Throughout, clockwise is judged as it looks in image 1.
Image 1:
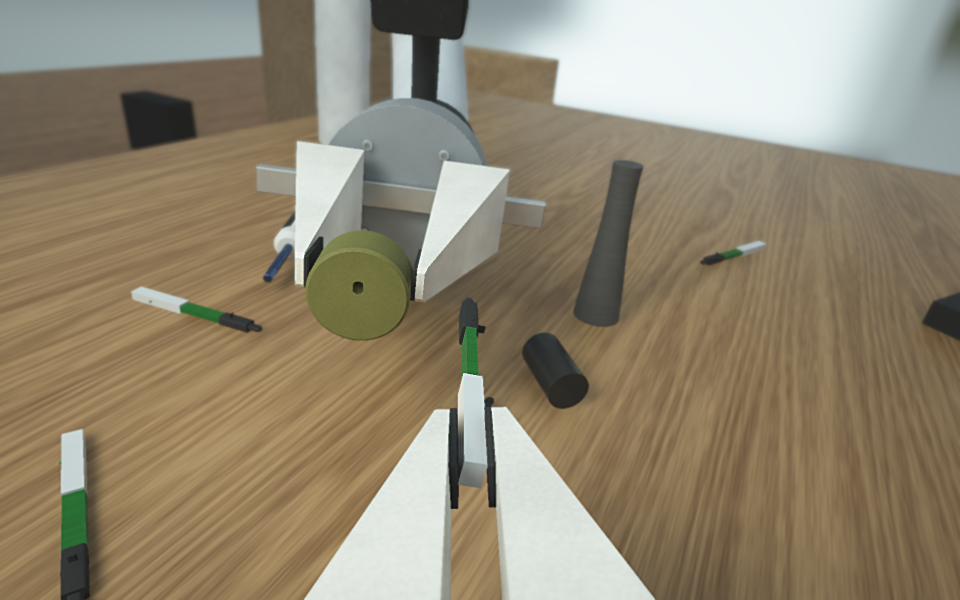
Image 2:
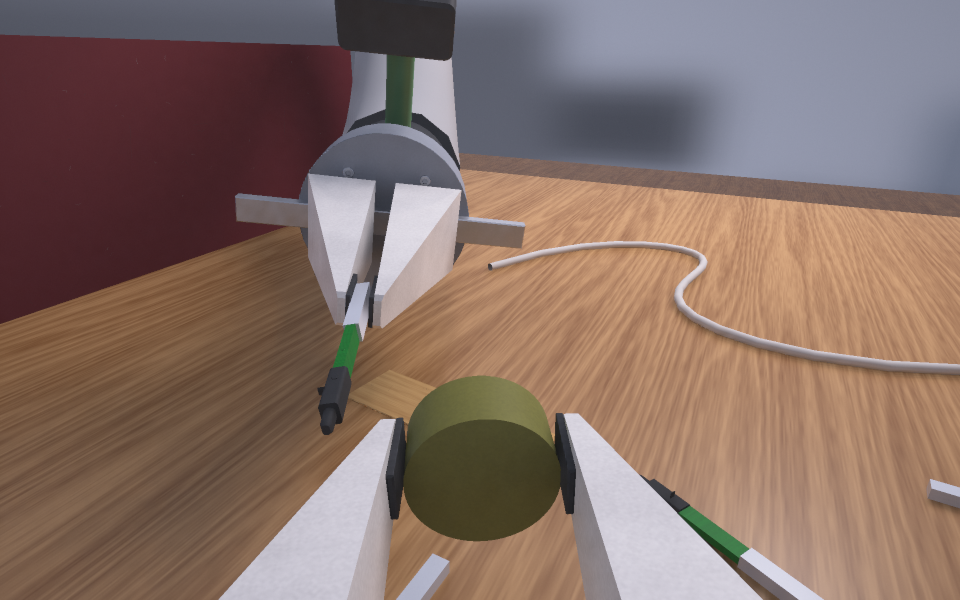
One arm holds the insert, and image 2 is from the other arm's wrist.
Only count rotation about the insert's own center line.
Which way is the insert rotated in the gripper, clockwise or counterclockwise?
Clockwise
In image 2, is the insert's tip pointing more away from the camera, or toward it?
Toward
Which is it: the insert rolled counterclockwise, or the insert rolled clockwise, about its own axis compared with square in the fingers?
Clockwise
